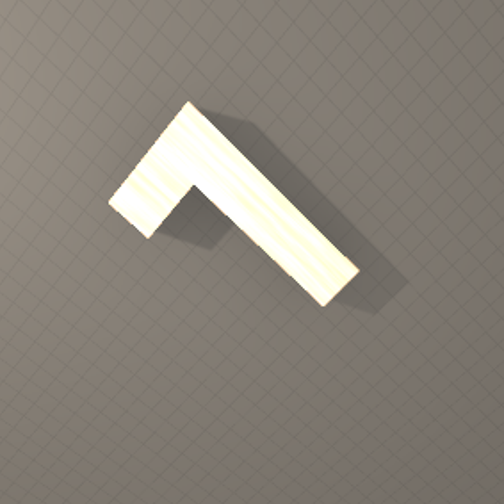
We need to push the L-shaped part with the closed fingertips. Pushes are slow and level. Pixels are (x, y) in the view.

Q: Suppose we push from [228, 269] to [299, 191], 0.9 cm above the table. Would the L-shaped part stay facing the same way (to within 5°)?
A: No.
